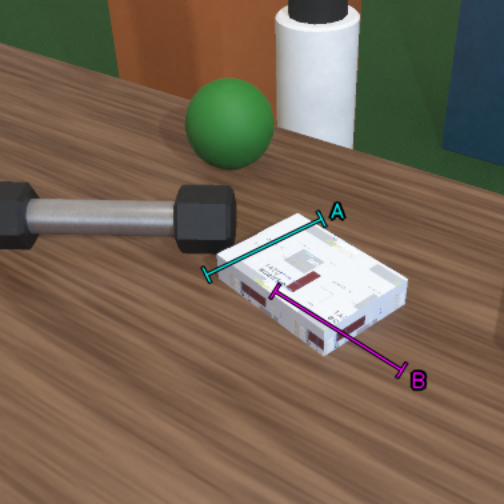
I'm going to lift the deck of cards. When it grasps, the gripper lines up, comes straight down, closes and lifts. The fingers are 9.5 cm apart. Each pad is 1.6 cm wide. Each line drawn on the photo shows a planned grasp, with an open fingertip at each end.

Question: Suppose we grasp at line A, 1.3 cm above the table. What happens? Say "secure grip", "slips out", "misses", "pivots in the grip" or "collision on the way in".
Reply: secure grip
